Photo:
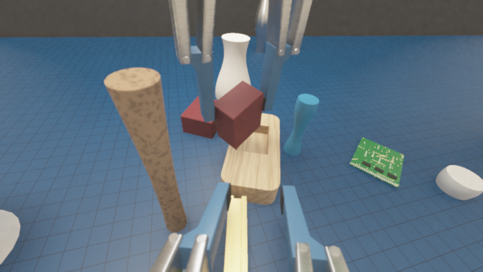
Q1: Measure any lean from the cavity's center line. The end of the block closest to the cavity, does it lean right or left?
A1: It leans right.
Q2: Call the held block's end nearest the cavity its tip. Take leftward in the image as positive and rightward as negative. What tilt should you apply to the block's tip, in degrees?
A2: 3°
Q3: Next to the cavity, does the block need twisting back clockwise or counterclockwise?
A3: counterclockwise
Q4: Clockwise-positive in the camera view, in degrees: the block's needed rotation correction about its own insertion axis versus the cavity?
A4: -34°
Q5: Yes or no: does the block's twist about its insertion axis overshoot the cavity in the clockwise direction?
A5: Yes
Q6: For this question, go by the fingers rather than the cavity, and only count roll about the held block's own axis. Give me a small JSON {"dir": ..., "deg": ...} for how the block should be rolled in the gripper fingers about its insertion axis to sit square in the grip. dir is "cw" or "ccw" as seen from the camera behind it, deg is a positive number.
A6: {"dir": "cw", "deg": 27}
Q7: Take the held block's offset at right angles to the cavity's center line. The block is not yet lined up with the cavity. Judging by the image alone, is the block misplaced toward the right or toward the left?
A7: Toward the left
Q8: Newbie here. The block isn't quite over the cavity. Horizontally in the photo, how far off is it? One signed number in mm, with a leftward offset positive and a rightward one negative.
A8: +17.0 mm
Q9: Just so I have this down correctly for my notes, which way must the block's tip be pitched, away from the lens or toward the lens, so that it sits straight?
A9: Toward
